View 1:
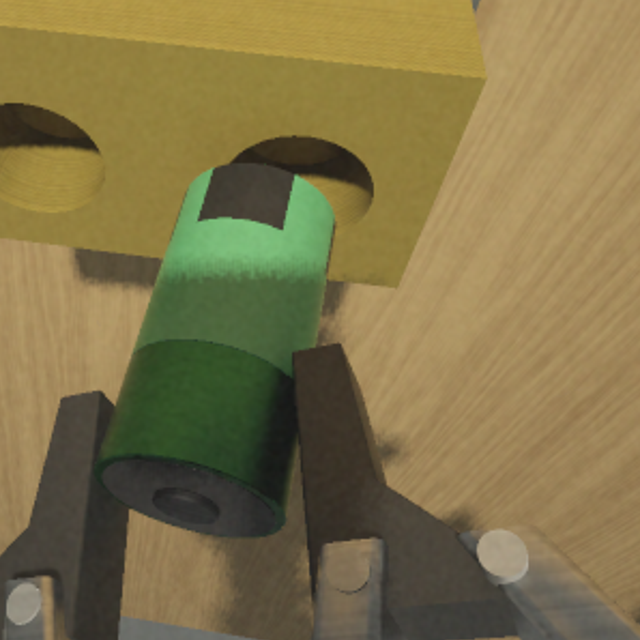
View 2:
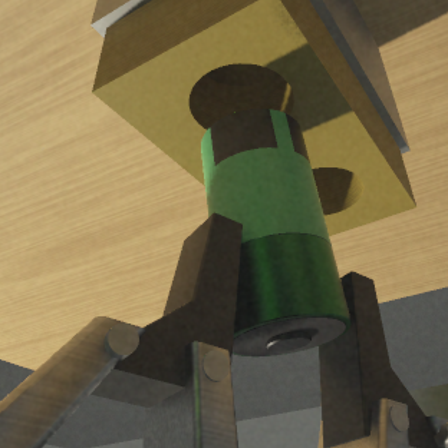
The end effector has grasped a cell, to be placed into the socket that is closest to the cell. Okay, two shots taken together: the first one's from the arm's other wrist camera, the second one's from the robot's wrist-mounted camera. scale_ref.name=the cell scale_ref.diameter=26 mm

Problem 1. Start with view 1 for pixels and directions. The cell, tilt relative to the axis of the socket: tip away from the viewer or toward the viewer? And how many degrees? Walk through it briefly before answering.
If it were straight, the cell would be seen about 47° from end-on
It's seen about 50° from end-on
Its tail end leans 50 - 47 = 3° away from the viewer, so its tip points toward the viewer
So: toward, 3°
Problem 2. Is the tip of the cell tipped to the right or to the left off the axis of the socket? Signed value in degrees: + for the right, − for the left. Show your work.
Tip at [258, 215]
50 mm back along its center line: [187, 501]
If it were straight, that would be at [232, 503]
The difference has a component of 46.4 px to the left
At about 7.74 px/mm, that's 46.4 / 7.74 = 6.0 mm
Its tail end leans asin(6.0 / 50) = 7° that way, so its tip points to the right
So: 7
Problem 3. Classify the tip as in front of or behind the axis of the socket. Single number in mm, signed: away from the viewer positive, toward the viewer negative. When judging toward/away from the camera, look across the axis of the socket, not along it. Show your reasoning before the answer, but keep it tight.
View 1: tip at [258, 215], socket at [295, 193]
View 2: tip at [251, 141], socket at [241, 104]
Let g be the gap along the axis, d the offset away from view 1's camera, and s the offset to the right in view 1
s ≈ -6.1 mm
In view 1 it looks 4.1 mm out along the axis: 0.71 g + 0.7 d + 0.02 s = 4.1
In view 2 it looks 9.5 mm out along the axis: 0.7 g - 0.42 d - 0.58 s = 9.5
Solving: g = 7.5 mm, d = -1.6 mm
So: -1.6
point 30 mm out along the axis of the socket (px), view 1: [288, 334]
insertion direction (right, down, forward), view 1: [0.14, -0.76, 0.64]
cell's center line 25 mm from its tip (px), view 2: [267, 227]
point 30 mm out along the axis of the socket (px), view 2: [245, 200]
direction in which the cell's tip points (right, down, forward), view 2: [-0.15, -0.81, 0.57]
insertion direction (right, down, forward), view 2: [-0.05, -0.78, 0.63]
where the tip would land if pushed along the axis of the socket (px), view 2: [250, 119]
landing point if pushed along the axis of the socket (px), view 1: [261, 184]
